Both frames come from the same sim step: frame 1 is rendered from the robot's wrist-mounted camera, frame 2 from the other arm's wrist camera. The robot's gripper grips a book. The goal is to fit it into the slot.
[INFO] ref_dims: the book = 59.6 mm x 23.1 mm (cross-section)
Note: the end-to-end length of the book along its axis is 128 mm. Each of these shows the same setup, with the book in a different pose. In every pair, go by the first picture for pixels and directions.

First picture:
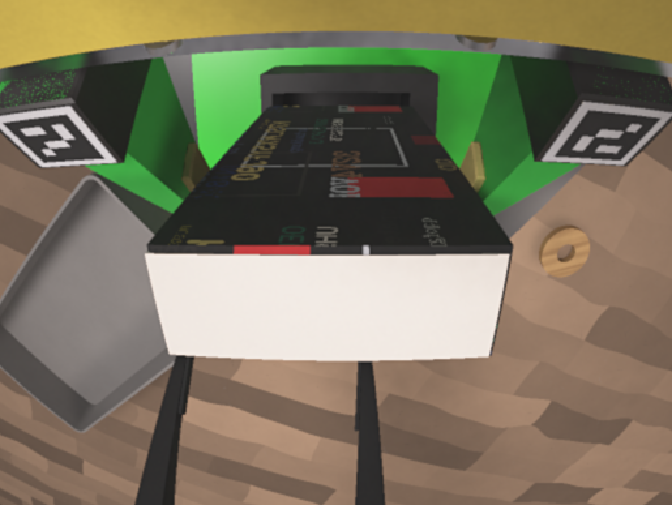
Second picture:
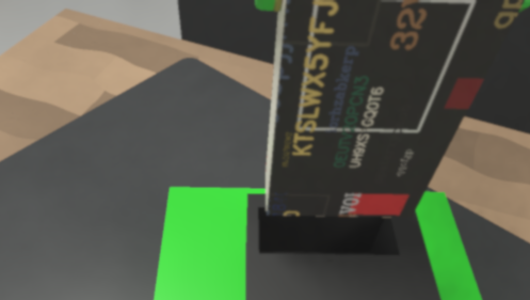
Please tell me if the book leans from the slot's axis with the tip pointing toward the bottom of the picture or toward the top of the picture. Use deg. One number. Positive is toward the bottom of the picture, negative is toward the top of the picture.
0
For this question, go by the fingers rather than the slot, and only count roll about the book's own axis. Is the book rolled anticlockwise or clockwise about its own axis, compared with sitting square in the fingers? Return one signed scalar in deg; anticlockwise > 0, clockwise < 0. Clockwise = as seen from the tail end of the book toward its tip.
0
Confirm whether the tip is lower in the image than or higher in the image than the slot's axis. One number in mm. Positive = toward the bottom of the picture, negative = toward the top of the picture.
0
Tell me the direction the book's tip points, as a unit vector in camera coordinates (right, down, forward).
[0.00, -0.42, 0.91]

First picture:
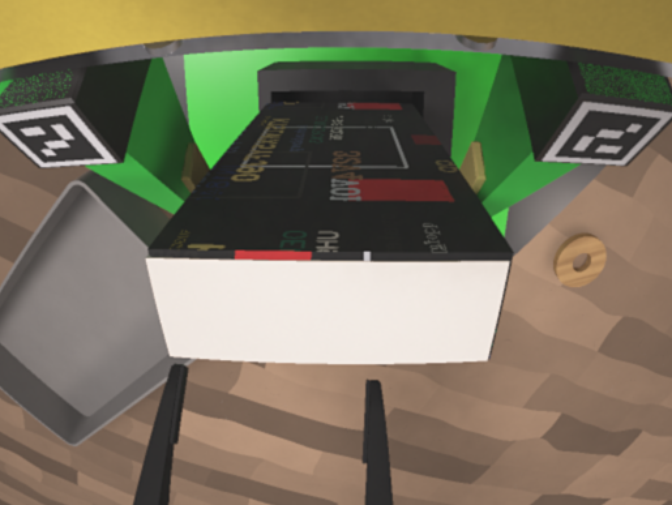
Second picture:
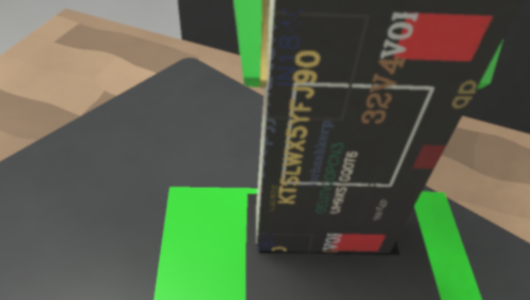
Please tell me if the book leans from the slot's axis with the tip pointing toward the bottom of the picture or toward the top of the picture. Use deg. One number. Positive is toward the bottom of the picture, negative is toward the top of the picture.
-1
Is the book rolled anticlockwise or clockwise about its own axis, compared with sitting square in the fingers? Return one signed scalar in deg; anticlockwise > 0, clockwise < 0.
-1
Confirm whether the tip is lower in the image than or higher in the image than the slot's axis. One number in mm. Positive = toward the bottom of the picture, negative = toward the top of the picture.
2
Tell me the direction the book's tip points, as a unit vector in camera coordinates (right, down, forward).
[0.00, -0.44, 0.90]

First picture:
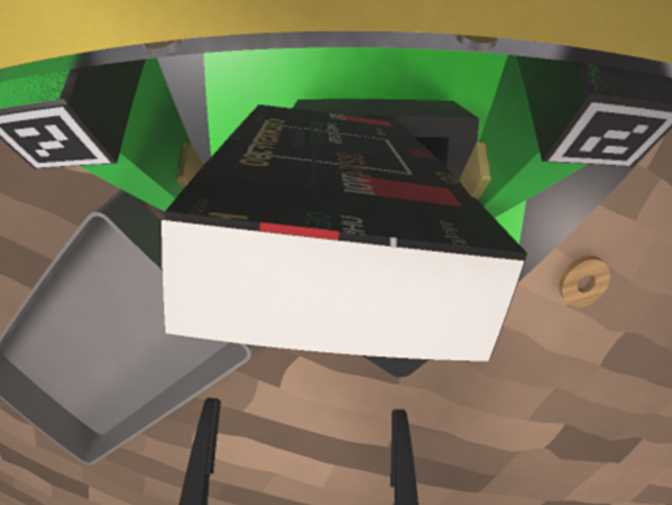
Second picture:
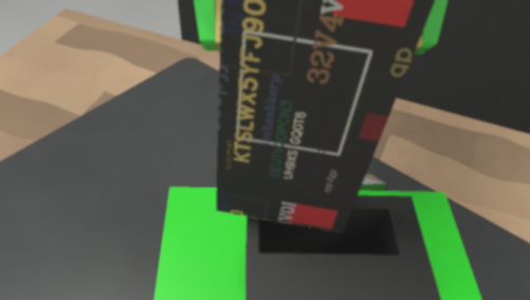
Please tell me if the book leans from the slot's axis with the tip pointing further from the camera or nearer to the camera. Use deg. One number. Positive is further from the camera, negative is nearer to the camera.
2
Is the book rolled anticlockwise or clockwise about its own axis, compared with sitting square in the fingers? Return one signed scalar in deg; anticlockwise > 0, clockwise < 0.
-9
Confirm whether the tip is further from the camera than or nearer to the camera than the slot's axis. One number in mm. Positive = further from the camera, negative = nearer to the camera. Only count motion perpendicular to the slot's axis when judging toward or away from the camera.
-14
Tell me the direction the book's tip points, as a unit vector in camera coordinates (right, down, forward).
[-0.07, -0.39, 0.92]

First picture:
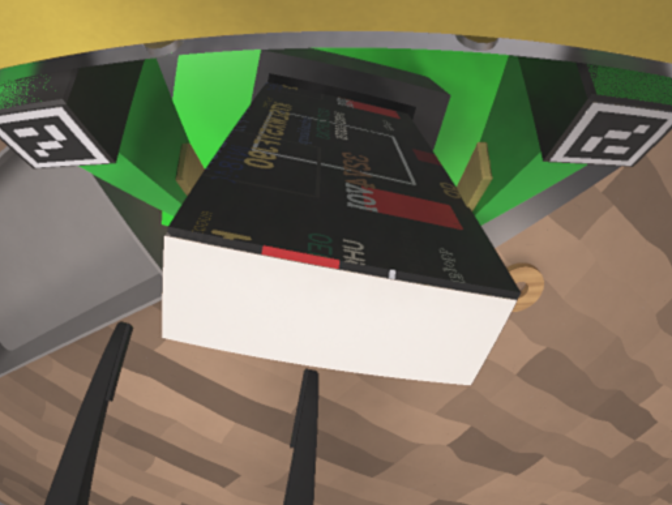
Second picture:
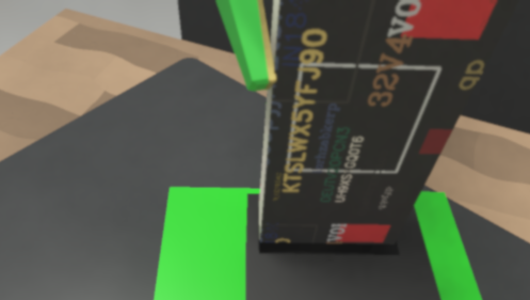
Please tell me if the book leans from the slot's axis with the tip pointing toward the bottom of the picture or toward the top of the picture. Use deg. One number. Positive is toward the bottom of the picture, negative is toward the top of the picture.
0
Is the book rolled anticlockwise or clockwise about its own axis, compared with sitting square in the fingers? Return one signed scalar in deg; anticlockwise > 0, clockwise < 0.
-14
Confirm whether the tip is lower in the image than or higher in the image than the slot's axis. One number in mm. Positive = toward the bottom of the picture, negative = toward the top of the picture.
0
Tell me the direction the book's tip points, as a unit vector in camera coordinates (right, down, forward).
[-0.04, -0.47, 0.88]

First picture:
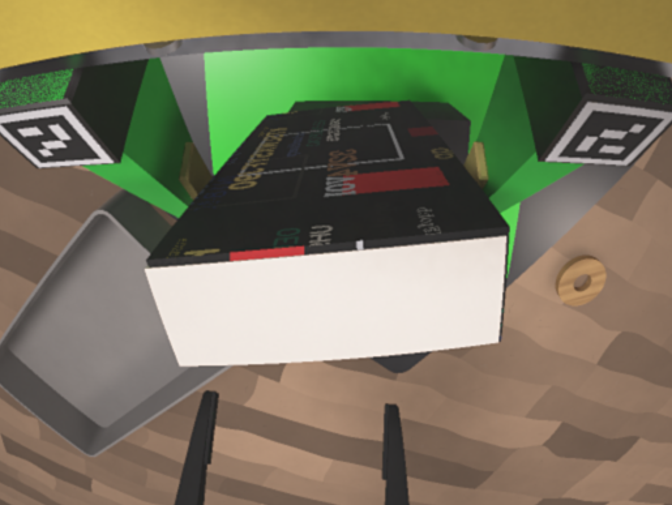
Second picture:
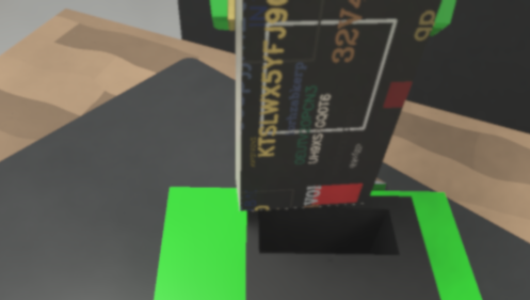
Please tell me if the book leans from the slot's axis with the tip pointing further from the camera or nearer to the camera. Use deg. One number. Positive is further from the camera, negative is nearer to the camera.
0
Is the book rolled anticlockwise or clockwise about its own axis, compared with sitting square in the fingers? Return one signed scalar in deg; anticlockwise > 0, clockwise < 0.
6
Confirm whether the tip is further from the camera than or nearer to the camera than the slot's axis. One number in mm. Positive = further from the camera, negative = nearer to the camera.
-19
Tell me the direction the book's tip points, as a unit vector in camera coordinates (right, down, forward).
[0.00, -0.42, 0.91]
